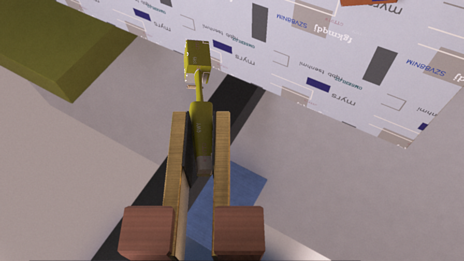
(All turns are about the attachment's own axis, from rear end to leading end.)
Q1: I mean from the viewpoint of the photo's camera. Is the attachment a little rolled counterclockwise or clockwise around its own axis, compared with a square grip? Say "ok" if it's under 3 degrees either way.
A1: clockwise
